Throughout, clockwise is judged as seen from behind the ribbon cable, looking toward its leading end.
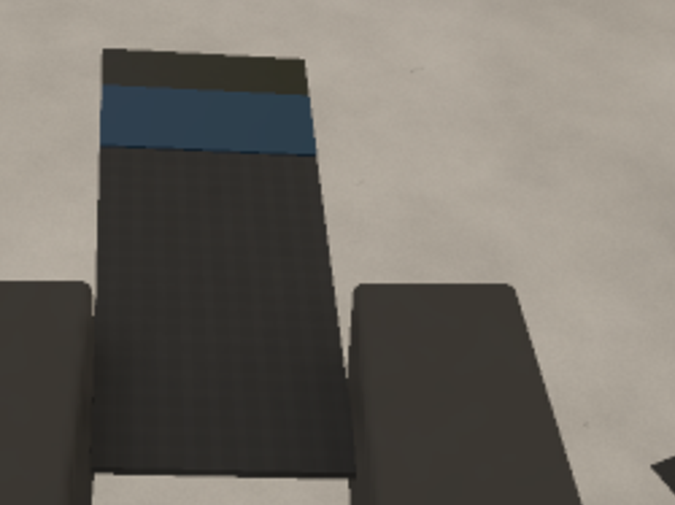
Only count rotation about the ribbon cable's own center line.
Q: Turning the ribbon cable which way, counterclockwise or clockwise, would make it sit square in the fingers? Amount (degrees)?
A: Counterclockwise, 5 deg
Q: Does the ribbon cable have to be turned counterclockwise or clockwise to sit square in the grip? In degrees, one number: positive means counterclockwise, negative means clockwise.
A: 5
